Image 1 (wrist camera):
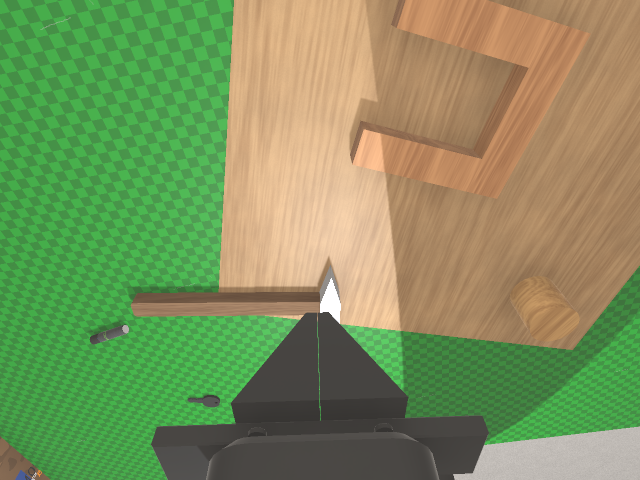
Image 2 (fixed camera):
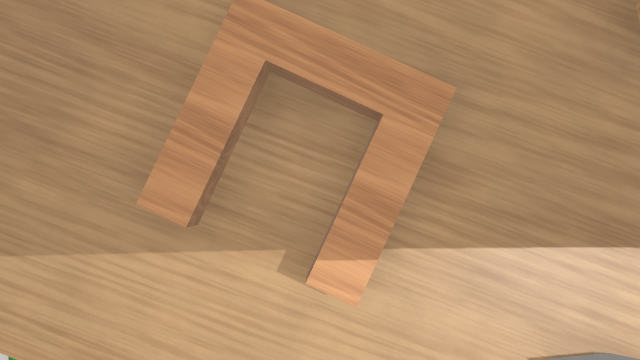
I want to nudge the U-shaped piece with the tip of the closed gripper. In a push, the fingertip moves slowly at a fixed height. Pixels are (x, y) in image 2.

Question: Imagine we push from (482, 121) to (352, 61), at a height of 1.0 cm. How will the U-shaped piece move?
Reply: It slides, and turns counterclockwise by about 25° (seen from above).
